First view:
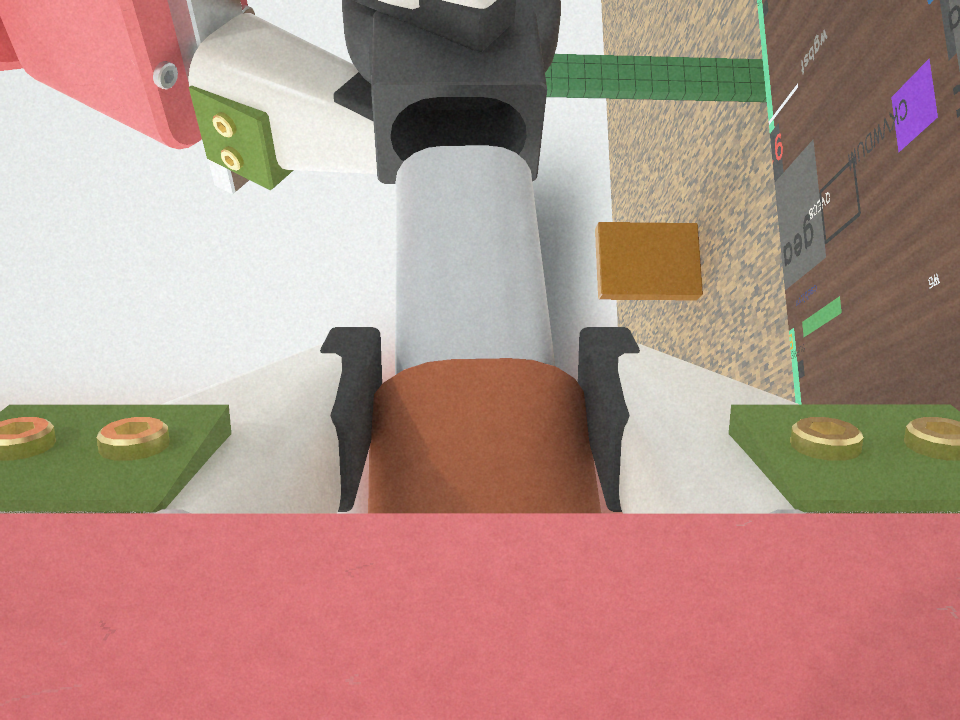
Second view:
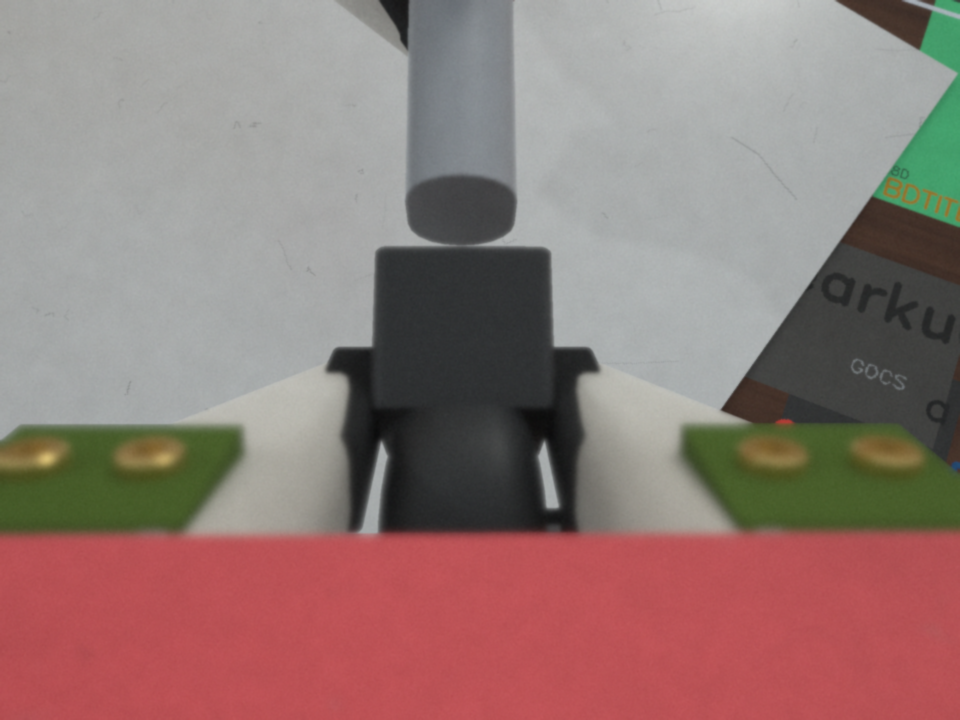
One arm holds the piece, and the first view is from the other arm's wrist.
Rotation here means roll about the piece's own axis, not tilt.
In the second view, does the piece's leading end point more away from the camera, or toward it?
away
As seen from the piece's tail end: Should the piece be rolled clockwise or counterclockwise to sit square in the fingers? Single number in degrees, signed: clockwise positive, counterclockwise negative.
0
